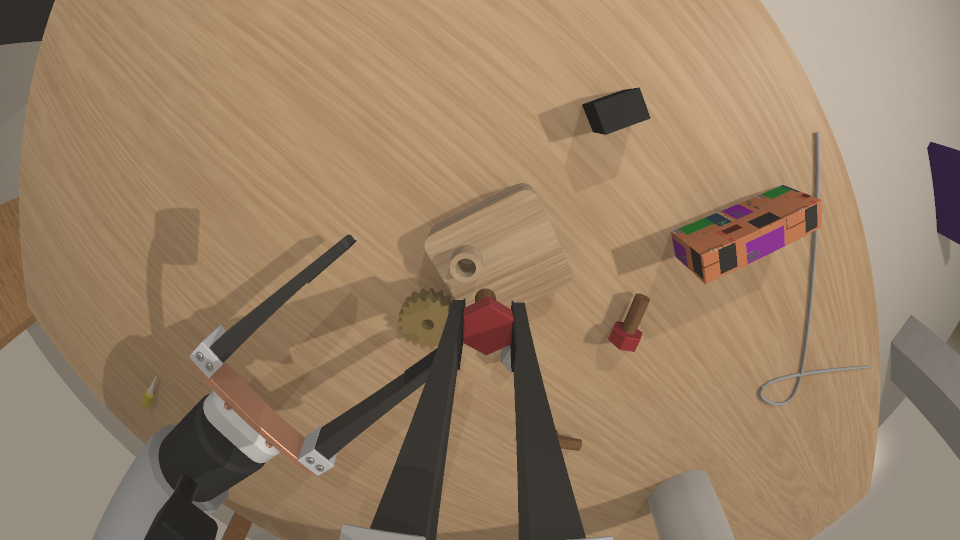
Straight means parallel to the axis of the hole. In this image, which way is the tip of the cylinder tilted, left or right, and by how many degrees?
Left, 2 degrees
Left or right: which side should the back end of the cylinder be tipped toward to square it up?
Left
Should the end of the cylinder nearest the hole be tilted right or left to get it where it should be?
right
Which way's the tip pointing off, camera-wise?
Away from the camera.
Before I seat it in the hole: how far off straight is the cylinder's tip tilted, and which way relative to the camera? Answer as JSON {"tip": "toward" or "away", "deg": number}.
{"tip": "away", "deg": 6}
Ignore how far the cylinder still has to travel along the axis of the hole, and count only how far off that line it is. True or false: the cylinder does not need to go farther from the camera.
True
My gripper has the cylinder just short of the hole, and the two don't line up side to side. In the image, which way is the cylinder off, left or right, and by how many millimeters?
Right, 11 mm
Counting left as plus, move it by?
11 mm
